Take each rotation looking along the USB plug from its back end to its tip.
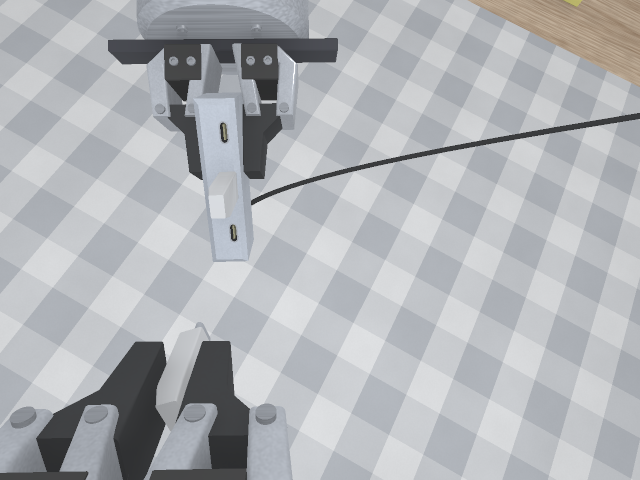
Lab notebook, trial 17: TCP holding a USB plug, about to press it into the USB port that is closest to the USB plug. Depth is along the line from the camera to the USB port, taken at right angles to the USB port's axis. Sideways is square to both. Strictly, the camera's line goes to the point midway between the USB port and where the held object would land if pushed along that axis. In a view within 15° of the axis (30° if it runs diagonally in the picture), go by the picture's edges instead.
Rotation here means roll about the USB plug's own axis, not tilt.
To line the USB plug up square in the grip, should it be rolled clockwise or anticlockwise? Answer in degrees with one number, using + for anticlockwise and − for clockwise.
-19
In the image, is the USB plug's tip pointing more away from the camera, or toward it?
Away
